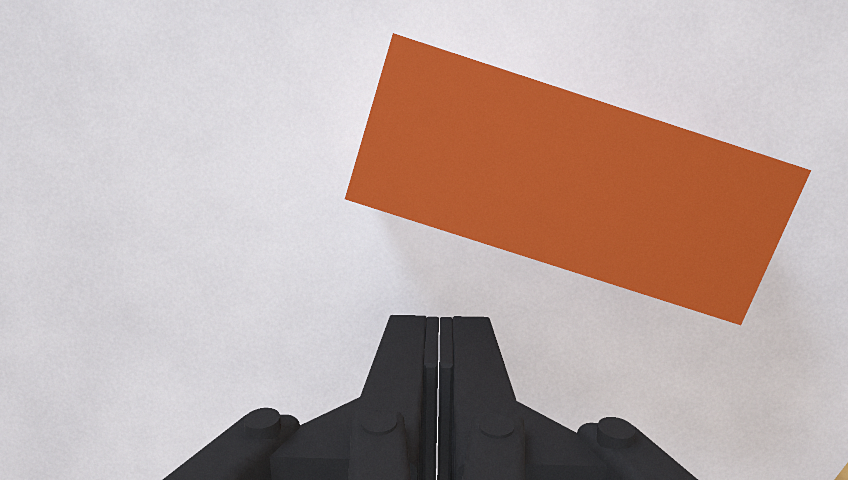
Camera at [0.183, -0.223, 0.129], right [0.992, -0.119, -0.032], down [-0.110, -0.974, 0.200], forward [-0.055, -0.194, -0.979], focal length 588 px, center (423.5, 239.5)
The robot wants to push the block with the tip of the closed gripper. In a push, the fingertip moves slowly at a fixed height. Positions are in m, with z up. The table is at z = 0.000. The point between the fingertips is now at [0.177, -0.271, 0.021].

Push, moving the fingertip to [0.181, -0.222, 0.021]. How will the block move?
It slides, and turns clockwise by about 40° (seen from above).
